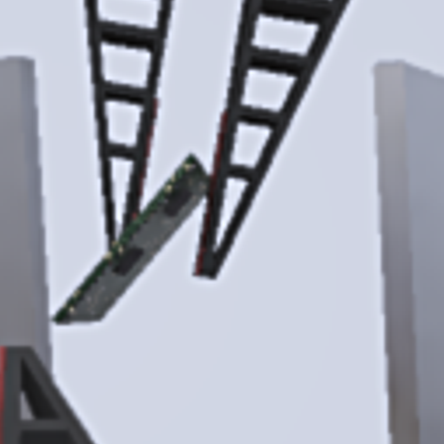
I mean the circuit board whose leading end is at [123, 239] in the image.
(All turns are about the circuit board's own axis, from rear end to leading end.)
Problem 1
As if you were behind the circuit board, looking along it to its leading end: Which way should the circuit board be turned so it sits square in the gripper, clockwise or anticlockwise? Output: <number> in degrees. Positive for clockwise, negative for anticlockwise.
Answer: 30
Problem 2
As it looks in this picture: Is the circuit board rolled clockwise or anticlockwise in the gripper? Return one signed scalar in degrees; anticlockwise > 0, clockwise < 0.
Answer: -30
